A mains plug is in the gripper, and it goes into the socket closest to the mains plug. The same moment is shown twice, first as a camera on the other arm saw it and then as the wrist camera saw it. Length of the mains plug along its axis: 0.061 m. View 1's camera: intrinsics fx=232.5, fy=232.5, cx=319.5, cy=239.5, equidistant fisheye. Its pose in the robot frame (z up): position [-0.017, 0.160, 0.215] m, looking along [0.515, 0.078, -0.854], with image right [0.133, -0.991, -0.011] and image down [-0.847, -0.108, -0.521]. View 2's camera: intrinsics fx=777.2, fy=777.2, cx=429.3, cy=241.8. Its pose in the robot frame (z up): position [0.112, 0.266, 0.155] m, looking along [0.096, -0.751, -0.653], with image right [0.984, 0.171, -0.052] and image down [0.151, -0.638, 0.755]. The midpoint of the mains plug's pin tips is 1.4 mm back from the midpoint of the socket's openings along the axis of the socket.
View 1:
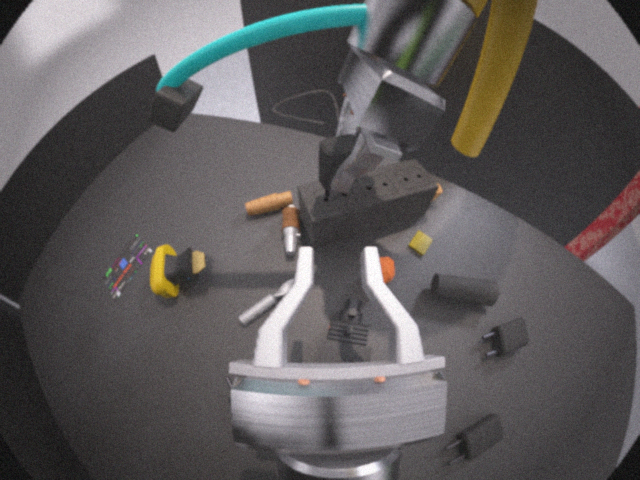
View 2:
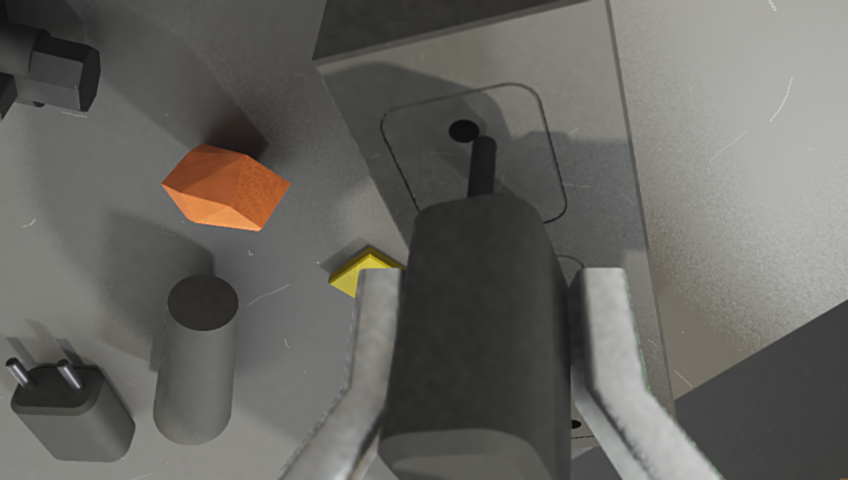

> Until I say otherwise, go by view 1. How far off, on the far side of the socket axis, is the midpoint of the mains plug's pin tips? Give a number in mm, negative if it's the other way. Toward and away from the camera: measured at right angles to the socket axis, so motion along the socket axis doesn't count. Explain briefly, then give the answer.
View 1: leading end at (336, 192), socket at (335, 197)
View 2: leading end at (500, 179), socket at (477, 168)
Let g be the gap along the axis, d the offset away from view 1's camera, and s the offset to the right in view 1
s ≈ 0.5 mm
In view 1 it looks 4.2 mm out along the axis: 0.67 g + 0.74 d = 4.2
In view 2 it looks 4.2 mm across the axis (right is positive): 0.99 d - 0.16 s = 4.2
Solving: g = 1.5 mm, d = 4.3 mm
Final answer: +4.3
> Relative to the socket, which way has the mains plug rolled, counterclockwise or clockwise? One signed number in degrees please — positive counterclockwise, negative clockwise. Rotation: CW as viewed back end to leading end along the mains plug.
+3
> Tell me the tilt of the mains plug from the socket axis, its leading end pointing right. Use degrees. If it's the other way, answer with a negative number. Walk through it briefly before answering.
Leading end at (336, 192)
50 mm back along its center line: (340, 153)
If it were straight, that would be at (338, 151)
The difference has a component of 2.0 px right
At about 1.25 px/mm, that's 2.0 / 1.25 = 1.6 mm
Its back end leans asin(1.6 / 50) = 2° that way, so its leading end points left
Final answer: -2
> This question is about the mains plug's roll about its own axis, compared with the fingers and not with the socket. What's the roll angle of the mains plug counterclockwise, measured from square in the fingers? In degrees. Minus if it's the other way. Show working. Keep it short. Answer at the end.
Across its leading end, its midline runs from (325, 196) to (346, 189)
Square in the fingers, that would run from (324, 192) to (348, 192)
So it's rolled about 21° counterclockwise
Final answer: +21
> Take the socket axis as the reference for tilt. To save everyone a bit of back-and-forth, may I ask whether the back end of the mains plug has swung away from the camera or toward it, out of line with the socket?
Toward
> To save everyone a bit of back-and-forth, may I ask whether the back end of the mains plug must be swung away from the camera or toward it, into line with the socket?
Away
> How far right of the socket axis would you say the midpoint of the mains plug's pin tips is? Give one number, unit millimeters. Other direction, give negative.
+0.5
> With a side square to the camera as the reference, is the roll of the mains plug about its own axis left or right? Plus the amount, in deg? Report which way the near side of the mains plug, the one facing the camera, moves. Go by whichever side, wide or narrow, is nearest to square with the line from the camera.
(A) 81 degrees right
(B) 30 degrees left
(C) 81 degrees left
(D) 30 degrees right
D
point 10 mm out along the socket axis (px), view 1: (335, 189)
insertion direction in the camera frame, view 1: [0.01, 0.52, 0.85]
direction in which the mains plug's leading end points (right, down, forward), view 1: [-0.02, 0.47, 0.88]
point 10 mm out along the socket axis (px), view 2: (477, 207)
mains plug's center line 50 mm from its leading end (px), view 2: (483, 425)
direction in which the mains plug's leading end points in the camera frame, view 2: [0.11, -0.77, 0.63]
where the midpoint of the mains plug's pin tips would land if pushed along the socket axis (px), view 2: (500, 173)
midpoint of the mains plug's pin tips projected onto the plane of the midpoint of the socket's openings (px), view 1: (336, 193)
